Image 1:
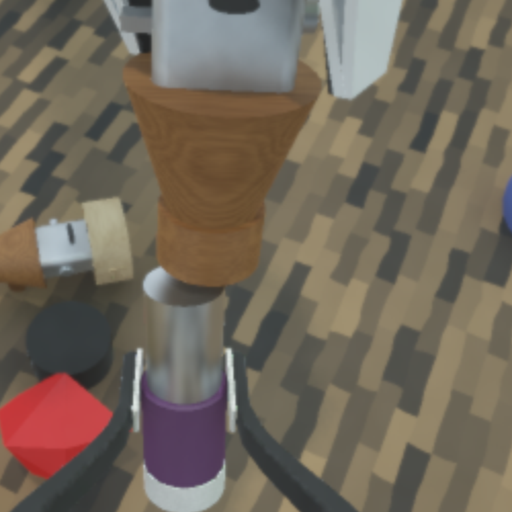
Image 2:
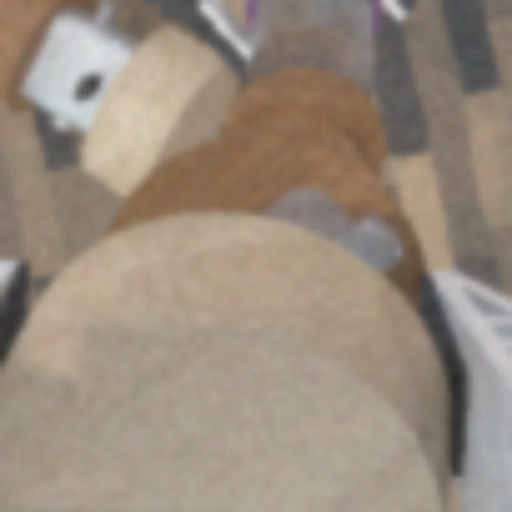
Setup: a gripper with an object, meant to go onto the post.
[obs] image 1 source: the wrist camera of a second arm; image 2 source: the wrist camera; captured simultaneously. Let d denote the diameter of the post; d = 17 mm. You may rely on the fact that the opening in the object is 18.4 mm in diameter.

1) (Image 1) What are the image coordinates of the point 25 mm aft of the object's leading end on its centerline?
(216, 148)
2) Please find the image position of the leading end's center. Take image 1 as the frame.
(207, 256)
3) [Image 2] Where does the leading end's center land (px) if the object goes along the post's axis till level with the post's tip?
(305, 131)
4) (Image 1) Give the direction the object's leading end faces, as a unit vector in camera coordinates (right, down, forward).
[-0.05, 0.80, 0.60]
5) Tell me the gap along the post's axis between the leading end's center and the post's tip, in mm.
4
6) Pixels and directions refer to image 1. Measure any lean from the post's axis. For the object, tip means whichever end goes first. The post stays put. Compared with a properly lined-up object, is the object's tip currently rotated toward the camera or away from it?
The tip is rotated 4° away from the camera.
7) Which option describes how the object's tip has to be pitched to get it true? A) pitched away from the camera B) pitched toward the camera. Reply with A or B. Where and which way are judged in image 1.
B
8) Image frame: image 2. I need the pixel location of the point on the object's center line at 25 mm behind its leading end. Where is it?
(281, 228)
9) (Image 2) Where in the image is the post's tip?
(309, 84)
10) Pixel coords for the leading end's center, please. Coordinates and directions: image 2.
(304, 143)
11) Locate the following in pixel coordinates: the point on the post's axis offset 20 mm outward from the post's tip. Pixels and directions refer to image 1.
(184, 196)
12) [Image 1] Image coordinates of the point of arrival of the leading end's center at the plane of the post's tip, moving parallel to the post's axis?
(207, 272)
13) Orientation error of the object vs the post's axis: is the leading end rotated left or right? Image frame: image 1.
left
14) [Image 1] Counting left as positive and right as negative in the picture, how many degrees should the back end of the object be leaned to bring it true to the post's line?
3°
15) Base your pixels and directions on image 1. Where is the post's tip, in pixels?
(184, 283)
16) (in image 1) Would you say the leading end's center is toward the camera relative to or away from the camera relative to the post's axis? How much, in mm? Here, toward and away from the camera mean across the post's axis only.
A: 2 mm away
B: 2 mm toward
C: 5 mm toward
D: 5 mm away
D
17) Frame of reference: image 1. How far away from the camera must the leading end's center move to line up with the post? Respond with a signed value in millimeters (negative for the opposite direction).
-5
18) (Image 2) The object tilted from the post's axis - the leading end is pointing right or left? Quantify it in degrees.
5° right
